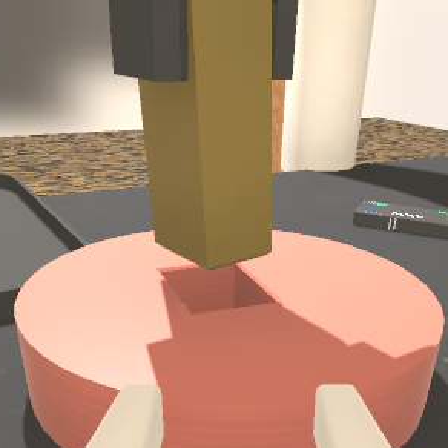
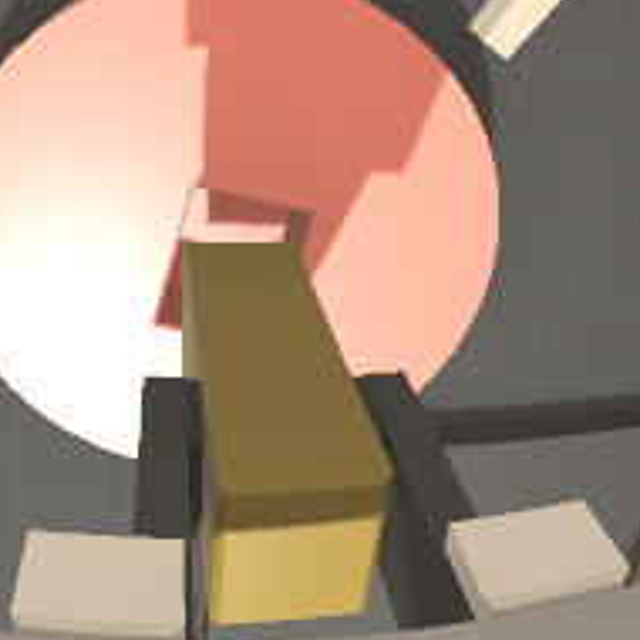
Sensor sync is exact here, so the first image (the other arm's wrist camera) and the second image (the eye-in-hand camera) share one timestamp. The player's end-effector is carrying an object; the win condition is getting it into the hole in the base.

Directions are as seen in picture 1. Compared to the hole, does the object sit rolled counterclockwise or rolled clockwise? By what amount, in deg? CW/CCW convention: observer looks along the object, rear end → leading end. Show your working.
Across its leading end, its midline runs from [183, 257] to [238, 243]
Matched to the hole, that would run from [180, 255] to [241, 245]
So it's rolled about 13° counterclockwise
Final answer: 13 degrees counterclockwise
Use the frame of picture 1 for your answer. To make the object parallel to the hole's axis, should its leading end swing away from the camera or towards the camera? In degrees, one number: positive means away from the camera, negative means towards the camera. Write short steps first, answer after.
If it were straight, the object would be seen about 71° from end-on
It's seen about 71° from end-on
Its rear end leans 71 - 71 = 0°
Final answer: 0
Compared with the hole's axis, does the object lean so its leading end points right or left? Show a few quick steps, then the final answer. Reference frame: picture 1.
Leading end at [211, 250]
50 mm back along its center line: [201, 63]
If it were straight, that would be at [213, 63]
The difference has a component of 12.2 px left
At about 3.88 px/mm, that's 12.2 / 3.88 = 3.1 mm
Its rear end leans asin(3.1 / 50) = 4° that way, so its leading end points right
Final answer: Right
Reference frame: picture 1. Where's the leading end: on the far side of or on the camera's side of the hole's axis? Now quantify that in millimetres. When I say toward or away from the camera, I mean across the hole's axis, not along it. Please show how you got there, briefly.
Picture 1: leading end at [211, 250], hole at [216, 284]
Picture 2: leading end at [236, 302], hole at [233, 271]
Let g be the gap along the axis, d the offset away from picture 1's camera, and s the offset to the right in picture 1
s ≈ -1.5 mm
In picture 1 it looks 10.1 mm out along the axis: 0.92 g + 0.38 d = 10.1
In picture 2 it looks -0.4 mm across the axis (right is positive): -0.68 d - 0.73 s = -0.4
Solving: g = 10.1 mm, d = 2.2 mm
Final answer: 2.2 mm to the far side
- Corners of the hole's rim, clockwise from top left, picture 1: [159, 269], [235, 261], [279, 300], [193, 313]
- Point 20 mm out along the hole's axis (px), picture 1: [217, 220]
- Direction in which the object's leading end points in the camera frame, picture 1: [0.03, 0.86, 0.51]
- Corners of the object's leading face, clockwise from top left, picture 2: [189, 244], [287, 243], [279, 354], [186, 356]
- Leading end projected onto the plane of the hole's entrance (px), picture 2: [233, 282]
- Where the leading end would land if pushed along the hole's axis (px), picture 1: [211, 281]
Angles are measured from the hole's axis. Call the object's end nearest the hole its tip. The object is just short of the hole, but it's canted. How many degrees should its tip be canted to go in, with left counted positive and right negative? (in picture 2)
-2°
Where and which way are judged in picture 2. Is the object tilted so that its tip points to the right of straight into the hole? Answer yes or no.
no
